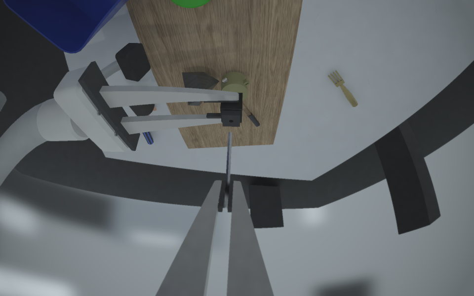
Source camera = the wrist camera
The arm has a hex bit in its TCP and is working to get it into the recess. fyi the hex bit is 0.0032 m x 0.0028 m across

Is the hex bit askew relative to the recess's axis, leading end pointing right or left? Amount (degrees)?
0 degrees
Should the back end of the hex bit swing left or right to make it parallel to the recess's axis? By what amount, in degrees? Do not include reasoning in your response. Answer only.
0 degrees
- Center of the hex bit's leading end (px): x=230, y=132
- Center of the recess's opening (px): x=231, y=121
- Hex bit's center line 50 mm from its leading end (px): x=227, y=197
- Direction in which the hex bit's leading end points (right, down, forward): [0.03, -0.87, 0.50]
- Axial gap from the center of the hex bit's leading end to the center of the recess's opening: 11.3 mm
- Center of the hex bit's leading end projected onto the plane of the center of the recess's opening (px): x=230, y=121
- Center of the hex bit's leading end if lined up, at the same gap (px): x=230, y=132
